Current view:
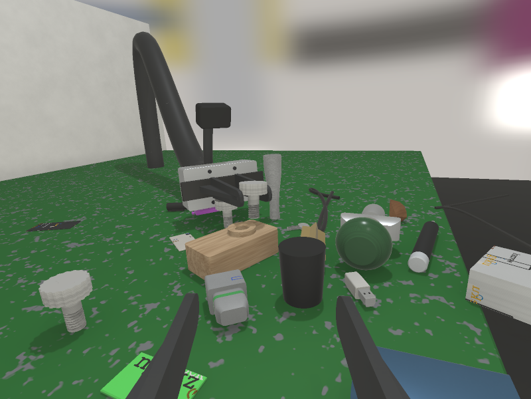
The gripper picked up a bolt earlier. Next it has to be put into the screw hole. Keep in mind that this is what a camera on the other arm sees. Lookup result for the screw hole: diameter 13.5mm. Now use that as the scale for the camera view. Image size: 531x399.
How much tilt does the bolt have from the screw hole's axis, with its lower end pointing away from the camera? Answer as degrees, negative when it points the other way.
-5
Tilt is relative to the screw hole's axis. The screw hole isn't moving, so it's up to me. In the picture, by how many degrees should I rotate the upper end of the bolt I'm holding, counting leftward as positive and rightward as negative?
3°
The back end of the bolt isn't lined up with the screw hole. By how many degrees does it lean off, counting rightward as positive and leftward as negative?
+3°
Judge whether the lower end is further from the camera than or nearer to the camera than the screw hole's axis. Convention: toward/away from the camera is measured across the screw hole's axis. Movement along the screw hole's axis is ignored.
Further
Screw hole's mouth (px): (241,226)
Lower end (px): (253,217)
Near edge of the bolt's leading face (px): (254,218)
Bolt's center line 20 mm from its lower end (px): (253,198)
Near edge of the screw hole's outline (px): (241,229)
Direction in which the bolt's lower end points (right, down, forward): [0.01, 0.98, 0.18]
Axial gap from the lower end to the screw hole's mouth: 3 mm
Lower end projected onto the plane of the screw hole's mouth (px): (254,220)
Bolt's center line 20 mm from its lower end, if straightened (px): (252,199)
